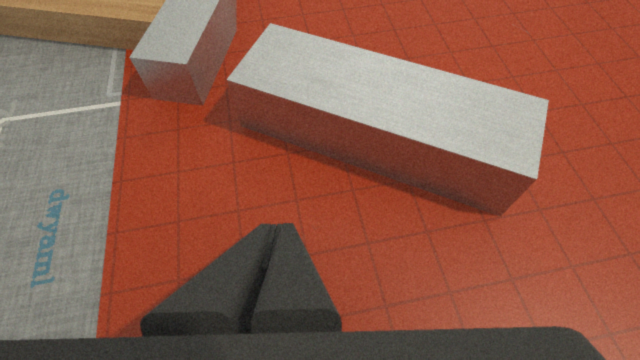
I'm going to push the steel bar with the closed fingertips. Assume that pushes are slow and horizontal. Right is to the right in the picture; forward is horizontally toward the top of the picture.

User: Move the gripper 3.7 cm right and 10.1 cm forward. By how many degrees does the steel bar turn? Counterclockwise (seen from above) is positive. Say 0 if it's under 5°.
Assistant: -48

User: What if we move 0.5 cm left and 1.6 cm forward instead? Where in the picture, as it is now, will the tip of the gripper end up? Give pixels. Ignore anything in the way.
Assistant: [268, 194]
